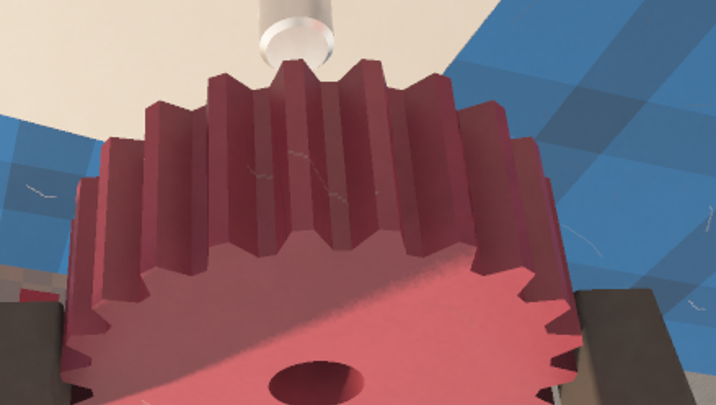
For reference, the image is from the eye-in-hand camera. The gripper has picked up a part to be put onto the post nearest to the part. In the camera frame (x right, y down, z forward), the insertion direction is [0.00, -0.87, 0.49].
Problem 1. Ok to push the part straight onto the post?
Yes. It's lined up and straight, so guide it straight on.
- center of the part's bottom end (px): [307, 234]
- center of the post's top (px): [297, 50]
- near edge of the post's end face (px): [295, 26]
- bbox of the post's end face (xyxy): [265, 26, 328, 74]
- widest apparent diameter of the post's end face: 63 px
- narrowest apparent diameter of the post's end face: 47 px
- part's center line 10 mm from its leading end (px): [312, 323]
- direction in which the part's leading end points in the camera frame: [0.00, -0.87, 0.49]
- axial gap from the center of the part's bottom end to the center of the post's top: 24.3 mm
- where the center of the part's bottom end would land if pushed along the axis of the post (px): [295, 50]
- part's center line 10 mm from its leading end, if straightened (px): [312, 323]
